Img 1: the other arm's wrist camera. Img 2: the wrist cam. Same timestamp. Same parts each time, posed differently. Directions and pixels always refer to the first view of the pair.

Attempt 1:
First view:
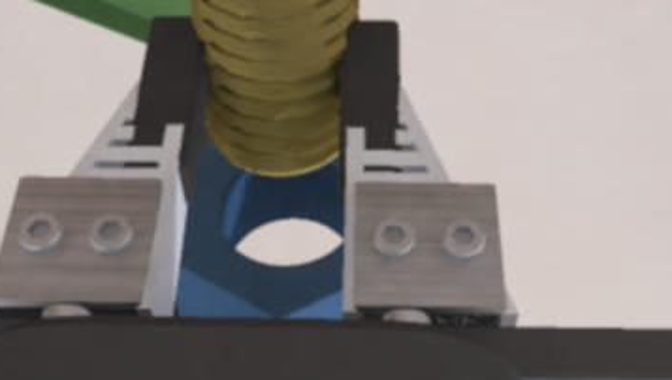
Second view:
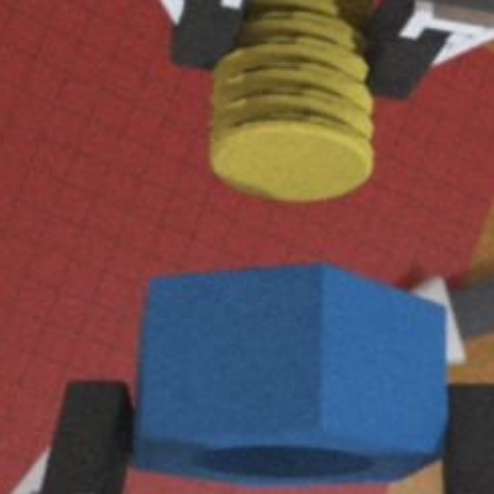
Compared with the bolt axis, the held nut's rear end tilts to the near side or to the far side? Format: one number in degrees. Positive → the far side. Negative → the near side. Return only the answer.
0
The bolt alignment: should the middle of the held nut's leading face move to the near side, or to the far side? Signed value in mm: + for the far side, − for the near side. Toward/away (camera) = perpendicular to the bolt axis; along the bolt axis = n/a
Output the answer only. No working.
0.0
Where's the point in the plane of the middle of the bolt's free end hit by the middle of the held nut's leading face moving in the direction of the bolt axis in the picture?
[282, 121]

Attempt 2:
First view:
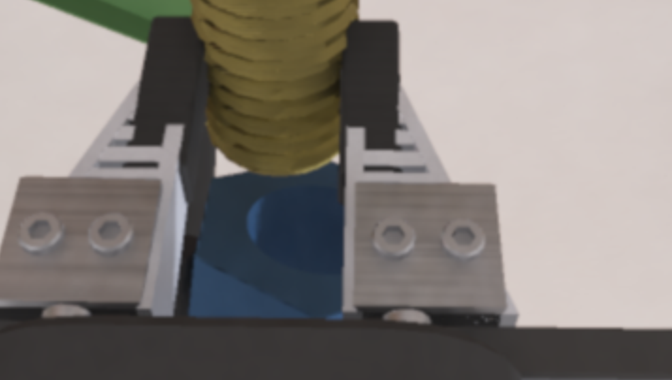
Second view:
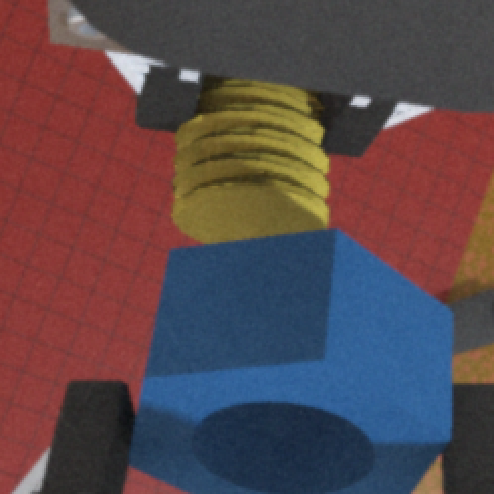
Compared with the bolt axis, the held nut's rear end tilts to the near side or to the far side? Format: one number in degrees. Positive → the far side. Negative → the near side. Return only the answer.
-18
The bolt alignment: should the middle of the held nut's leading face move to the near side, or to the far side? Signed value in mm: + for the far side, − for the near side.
8.0
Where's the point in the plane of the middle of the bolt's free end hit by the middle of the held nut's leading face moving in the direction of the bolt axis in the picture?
[318, 158]

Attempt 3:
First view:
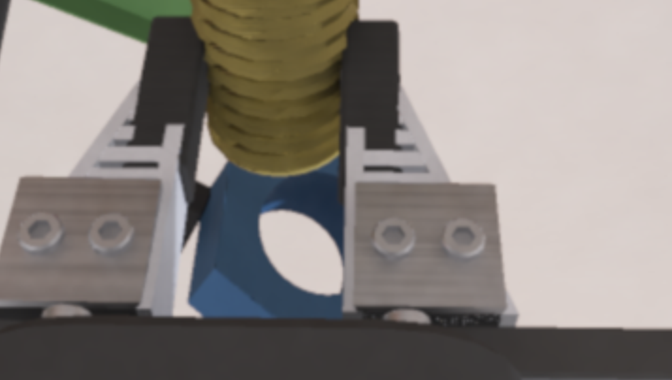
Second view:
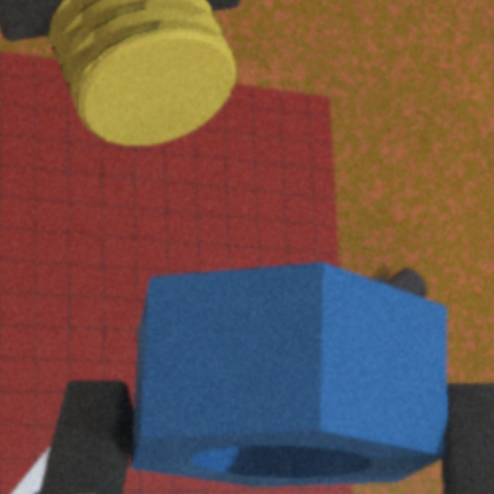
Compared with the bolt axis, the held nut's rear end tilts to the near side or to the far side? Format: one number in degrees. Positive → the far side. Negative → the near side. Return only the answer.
15
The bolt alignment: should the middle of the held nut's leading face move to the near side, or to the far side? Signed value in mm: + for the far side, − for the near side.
-4.6
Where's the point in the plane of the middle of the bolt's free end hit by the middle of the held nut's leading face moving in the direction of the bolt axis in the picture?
[319, 98]

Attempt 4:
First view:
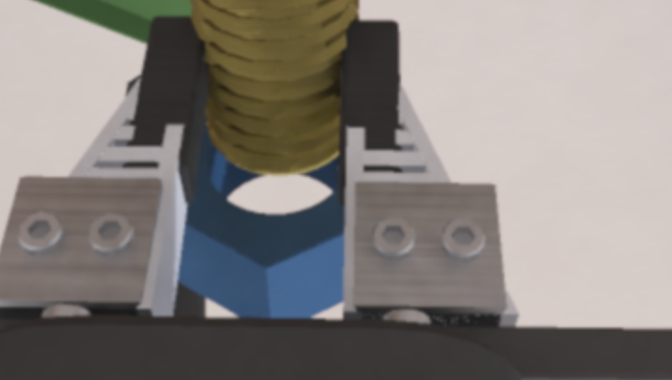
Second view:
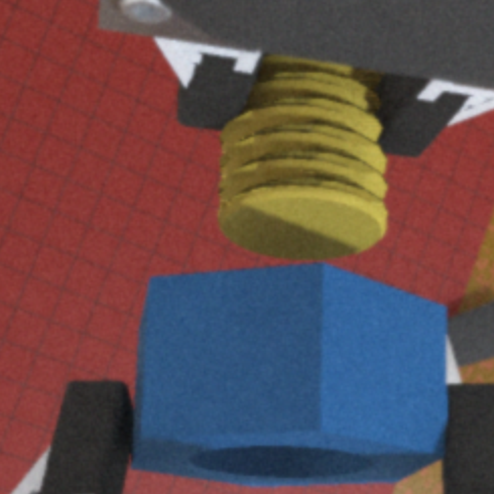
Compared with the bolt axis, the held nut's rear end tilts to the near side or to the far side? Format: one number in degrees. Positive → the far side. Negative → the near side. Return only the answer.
1
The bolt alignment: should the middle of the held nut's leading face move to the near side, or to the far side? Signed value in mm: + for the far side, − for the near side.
-2.9
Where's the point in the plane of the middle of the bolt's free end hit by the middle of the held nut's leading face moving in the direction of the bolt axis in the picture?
[274, 108]

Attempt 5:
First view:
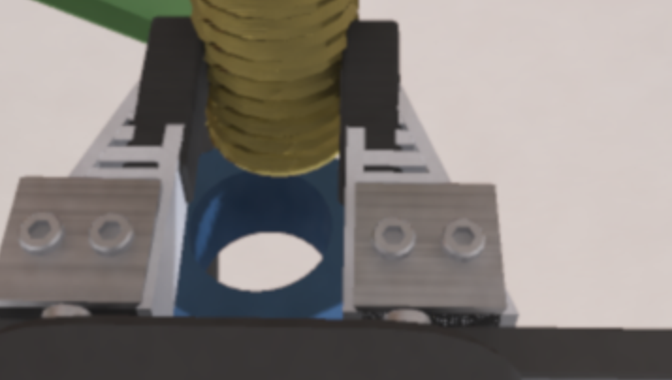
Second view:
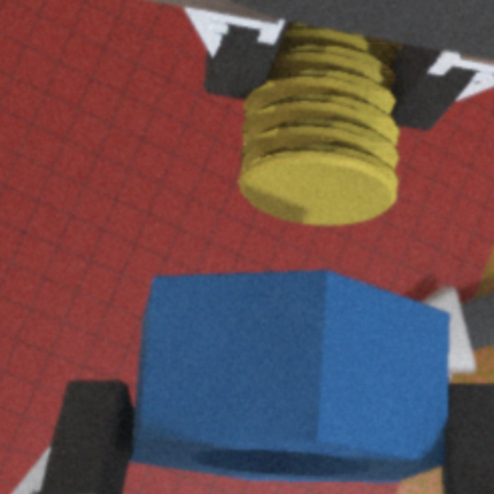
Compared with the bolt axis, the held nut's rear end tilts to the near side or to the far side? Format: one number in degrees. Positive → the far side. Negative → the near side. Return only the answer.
2
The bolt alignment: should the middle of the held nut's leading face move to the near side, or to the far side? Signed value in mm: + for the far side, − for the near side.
4.8
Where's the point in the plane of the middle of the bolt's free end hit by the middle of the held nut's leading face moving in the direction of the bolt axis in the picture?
[253, 147]
